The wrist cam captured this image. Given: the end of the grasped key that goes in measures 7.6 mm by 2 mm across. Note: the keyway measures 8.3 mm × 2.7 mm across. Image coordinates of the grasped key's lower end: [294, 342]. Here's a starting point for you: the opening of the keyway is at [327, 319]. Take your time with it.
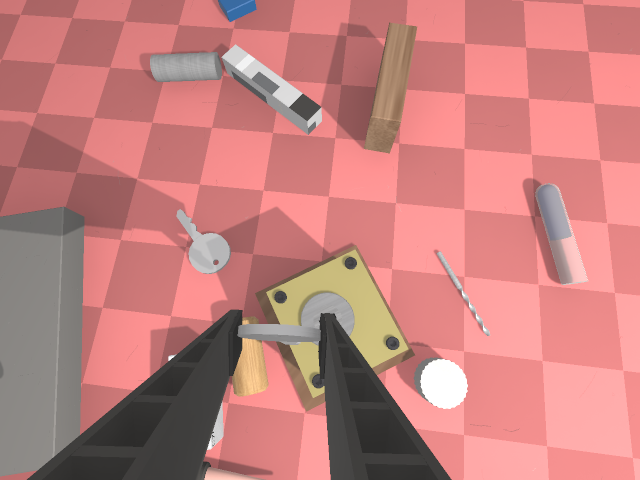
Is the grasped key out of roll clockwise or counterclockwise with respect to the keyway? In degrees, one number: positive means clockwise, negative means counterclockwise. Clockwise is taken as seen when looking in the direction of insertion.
27.7
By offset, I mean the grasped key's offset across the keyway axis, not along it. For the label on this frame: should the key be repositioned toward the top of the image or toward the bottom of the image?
Top
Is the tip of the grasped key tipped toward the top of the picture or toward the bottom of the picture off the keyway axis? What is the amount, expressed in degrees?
5.4° down
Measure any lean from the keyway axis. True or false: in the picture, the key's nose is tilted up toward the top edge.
False
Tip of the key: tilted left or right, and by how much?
Right by 2.7°
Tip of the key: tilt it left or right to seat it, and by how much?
Left by 2.7°
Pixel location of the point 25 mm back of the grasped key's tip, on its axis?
[286, 337]
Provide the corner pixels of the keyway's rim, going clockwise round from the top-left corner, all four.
[318, 320], [334, 312], [336, 318], [321, 326]
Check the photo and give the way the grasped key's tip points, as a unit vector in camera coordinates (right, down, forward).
[0.08, 0.35, 0.93]
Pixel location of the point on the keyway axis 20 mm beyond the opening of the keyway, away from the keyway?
[328, 317]
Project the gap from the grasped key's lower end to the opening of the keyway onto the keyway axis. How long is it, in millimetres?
Can't tell exactly when looking along the axis: probably 0 to 15 mm. A side view would help.
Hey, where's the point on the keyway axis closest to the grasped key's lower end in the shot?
[327, 318]
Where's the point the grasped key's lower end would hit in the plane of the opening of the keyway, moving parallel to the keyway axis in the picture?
[296, 342]
